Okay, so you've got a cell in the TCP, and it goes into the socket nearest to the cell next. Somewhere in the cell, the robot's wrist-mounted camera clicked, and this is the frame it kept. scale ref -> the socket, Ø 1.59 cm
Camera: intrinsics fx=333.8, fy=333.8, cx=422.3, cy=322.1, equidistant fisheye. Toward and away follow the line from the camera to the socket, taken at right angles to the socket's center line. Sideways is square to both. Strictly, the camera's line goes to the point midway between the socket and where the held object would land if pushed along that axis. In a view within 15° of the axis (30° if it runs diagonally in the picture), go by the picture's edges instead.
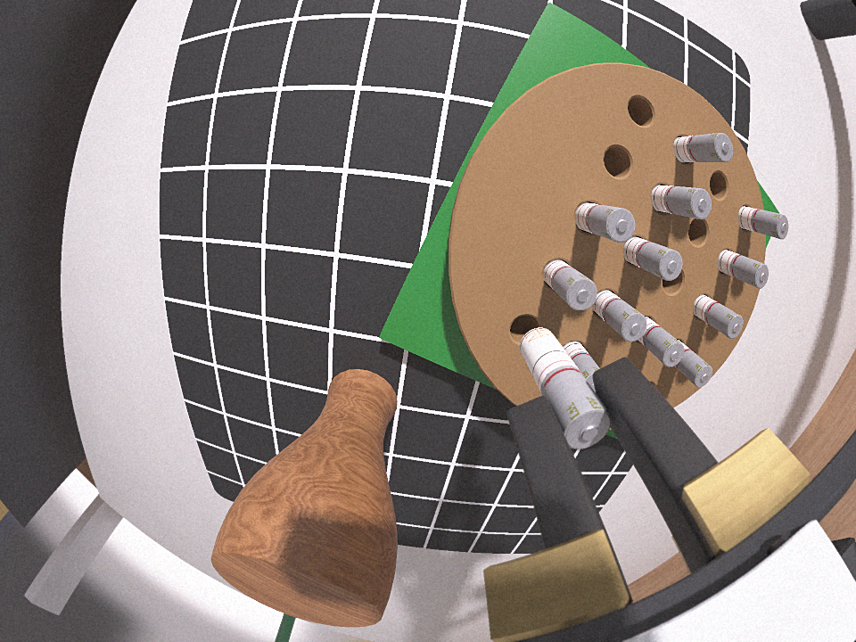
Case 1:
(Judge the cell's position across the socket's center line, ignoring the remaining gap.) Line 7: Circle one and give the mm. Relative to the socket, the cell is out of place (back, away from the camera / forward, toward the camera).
Forward, toward the camera, 14.9 mm

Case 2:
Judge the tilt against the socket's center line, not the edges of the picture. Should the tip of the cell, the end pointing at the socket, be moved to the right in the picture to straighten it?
Yes

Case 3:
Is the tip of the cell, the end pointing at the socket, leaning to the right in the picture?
No

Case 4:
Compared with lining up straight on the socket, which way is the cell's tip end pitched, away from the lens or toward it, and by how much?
Toward the lens, 3°
